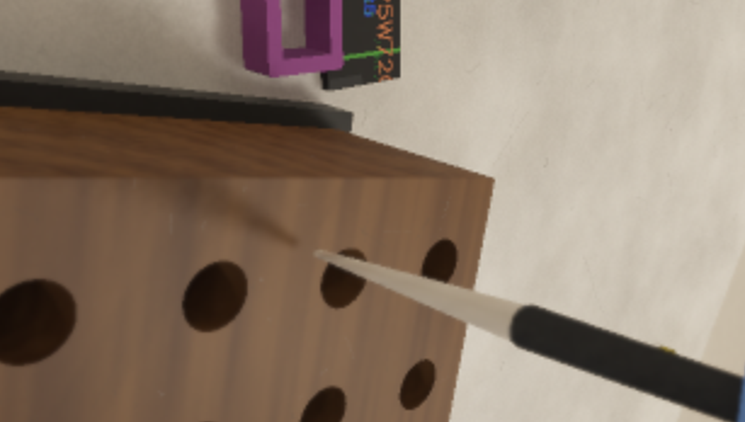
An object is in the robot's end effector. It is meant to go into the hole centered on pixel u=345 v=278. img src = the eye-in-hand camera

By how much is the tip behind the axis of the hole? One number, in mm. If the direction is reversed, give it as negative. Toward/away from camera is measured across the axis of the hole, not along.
-12.1

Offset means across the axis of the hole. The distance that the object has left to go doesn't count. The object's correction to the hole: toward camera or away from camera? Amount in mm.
Away from camera, 12.1 mm.

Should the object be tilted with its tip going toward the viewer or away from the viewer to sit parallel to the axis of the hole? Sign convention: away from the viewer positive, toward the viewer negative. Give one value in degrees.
0

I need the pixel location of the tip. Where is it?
[316, 252]

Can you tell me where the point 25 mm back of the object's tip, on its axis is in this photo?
[440, 296]

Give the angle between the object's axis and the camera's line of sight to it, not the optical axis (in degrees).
50

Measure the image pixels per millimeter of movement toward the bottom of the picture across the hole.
5.5

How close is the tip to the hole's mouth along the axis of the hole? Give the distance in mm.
2.4 mm

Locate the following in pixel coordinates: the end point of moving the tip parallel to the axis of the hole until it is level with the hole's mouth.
[305, 248]
